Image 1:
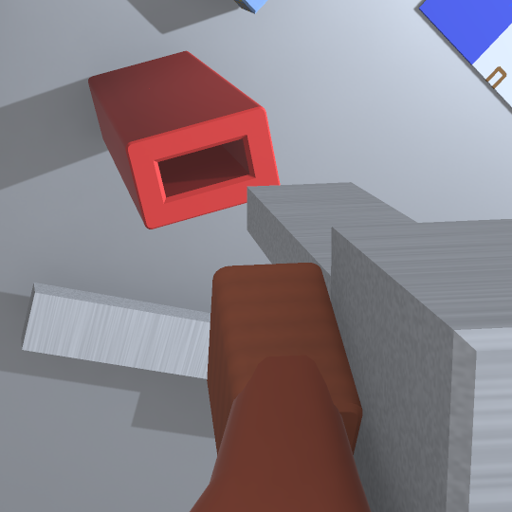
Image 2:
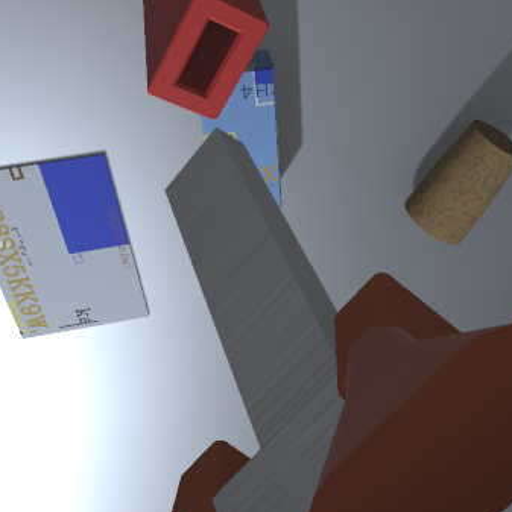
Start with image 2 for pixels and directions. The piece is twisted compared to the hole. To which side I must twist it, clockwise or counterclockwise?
Counterclockwise
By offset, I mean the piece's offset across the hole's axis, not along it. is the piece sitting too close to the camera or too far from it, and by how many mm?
too far from the camera, 7.5 mm
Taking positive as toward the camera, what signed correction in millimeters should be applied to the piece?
+7.5 mm
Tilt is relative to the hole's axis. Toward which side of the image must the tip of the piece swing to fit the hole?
Right
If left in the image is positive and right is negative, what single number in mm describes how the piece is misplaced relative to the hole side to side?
+4.9 mm
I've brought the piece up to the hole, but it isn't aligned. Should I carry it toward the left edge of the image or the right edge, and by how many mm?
The right edge, 4.9 mm
